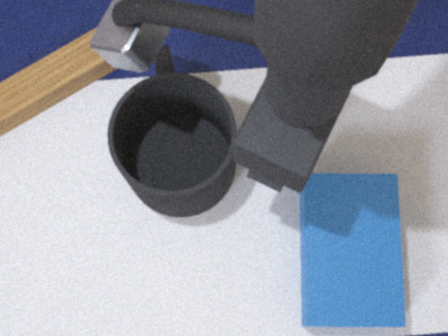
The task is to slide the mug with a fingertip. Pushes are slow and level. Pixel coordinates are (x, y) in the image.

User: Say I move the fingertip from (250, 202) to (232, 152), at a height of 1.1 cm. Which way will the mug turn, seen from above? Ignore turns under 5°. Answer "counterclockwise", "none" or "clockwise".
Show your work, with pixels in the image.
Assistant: In the image, it goes mostly up.
The center of mass is at (177, 145). Projected to the push's height, it's at (179, 153).
The push's line passes right of the center of mass.
Pushing up, right of the center of mass, turns it counterclockwise.
Answer: counterclockwise
